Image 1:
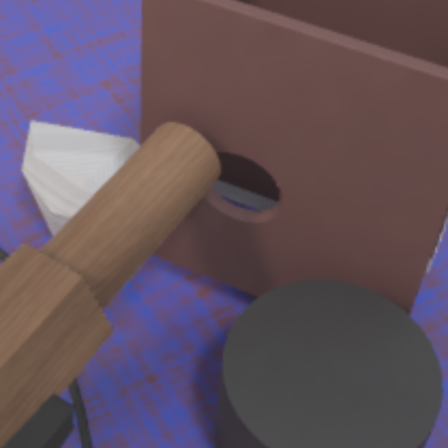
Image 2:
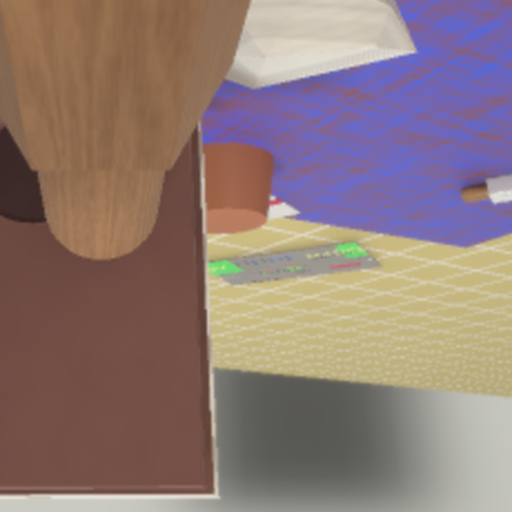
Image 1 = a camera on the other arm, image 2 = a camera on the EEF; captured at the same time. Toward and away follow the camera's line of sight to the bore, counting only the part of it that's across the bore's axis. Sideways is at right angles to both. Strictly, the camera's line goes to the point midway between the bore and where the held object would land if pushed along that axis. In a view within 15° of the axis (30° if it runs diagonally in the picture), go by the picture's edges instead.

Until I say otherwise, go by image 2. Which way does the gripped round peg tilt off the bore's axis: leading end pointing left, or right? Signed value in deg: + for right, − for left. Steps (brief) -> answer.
Leading end at [101, 204]
50 mm back along its center line: [101, 89]
If it were straight, that would be at [46, 92]
The difference has a component of 49.0 px right
At about 7.12 px/mm, that's 49.0 / 7.12 = 6.9 mm
Its rear end leans asin(6.9 / 50) = 8° that way, so its leading end points left
=> -8
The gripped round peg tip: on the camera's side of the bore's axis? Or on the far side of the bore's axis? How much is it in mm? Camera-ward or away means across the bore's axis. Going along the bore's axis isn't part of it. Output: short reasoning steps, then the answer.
Image 2: leading end at [101, 204], bore at [35, 159]
Image 1: leading end at [187, 154], bore at [238, 188]
Let g be the gap along the axis, d the offset away from image 2's camera, and s the offset to the right in image 2
s ≈ 6.9 mm
In image 2 it looks -13.9 mm out along the axis: 0.42 g + 0.91 d - 0.04 s = -13.9
In image 1 it looks -1.2 mm out along the axis: 0.78 g + 0.46 d + 0.42 s = -1.2
Solving: g = 4.9 mm, d = -17.2 mm
=> Camera's side, 17.2 mm
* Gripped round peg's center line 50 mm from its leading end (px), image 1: [76, 275]
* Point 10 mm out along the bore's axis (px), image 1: [224, 212]
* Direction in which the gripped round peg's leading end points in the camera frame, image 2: [0.00, 0.38, 0.93]
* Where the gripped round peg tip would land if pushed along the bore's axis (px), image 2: [105, 212]
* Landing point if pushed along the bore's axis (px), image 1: [194, 142]
